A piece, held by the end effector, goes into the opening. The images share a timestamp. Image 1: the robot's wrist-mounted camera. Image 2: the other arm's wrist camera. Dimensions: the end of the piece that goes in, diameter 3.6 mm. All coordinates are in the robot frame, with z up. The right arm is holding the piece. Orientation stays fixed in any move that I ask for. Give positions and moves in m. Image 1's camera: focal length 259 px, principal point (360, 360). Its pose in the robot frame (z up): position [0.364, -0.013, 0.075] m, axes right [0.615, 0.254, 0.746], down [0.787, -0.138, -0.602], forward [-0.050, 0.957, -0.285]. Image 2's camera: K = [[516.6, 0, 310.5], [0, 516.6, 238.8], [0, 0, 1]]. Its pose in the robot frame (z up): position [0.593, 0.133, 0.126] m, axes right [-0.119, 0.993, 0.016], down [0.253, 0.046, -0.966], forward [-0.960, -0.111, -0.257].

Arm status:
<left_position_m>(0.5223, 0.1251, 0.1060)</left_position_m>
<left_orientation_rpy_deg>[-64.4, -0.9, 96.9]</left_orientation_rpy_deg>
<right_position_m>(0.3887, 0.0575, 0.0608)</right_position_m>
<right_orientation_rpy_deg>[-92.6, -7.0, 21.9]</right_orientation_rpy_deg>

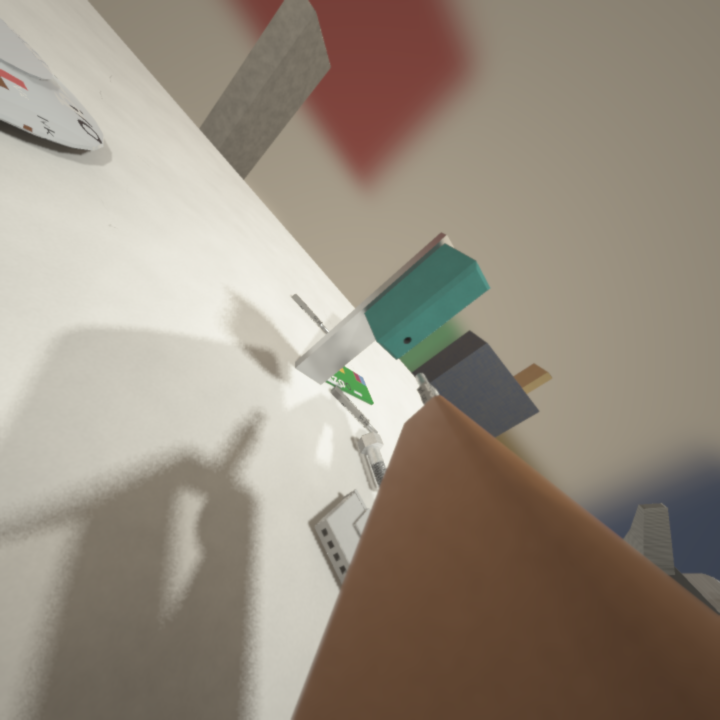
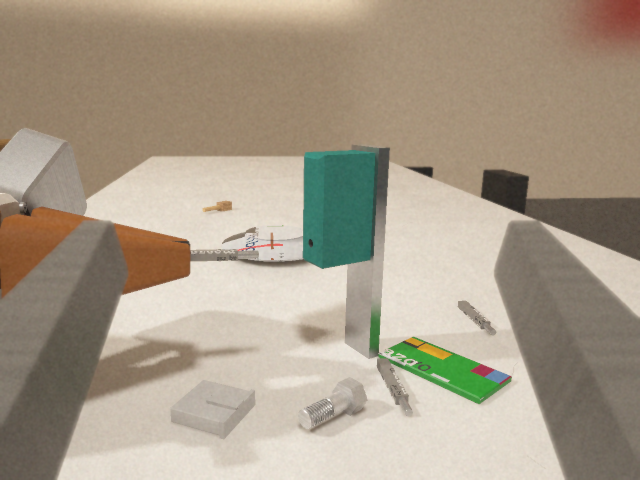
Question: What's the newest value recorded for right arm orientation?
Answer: [-92.6, -7.0, 21.9]
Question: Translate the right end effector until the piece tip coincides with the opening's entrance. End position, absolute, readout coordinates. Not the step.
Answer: (0.3751, 0.0793, 0.0635)
